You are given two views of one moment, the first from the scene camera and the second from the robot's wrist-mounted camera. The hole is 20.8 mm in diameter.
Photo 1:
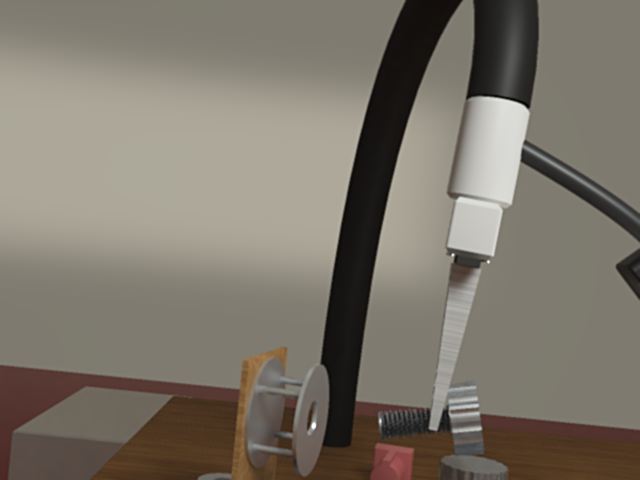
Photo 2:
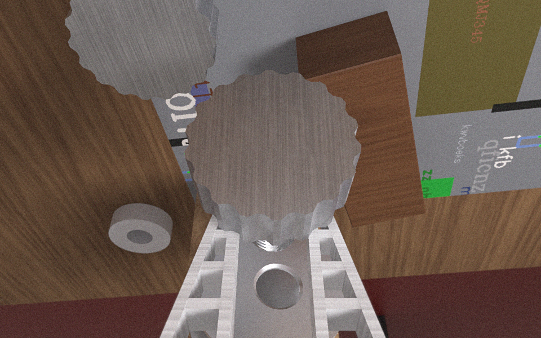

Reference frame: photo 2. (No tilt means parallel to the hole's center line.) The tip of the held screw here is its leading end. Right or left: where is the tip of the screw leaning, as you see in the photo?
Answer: right

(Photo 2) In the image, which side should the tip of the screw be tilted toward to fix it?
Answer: Left

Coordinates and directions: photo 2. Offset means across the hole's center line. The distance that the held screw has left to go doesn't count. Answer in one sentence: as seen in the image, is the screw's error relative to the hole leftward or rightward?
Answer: Its error is leftward.

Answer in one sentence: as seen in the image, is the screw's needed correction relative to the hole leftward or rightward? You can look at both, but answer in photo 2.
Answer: Its needed correction is rightward.

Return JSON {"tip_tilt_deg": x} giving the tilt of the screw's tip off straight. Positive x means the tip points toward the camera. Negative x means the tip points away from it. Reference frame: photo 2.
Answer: {"tip_tilt_deg": -14}
